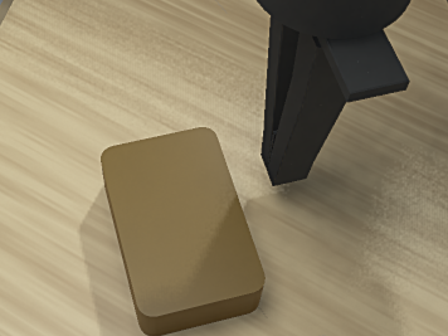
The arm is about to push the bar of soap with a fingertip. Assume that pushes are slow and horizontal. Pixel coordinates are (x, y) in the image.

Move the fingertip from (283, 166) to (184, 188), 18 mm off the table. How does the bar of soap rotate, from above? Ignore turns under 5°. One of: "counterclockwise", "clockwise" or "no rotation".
counterclockwise
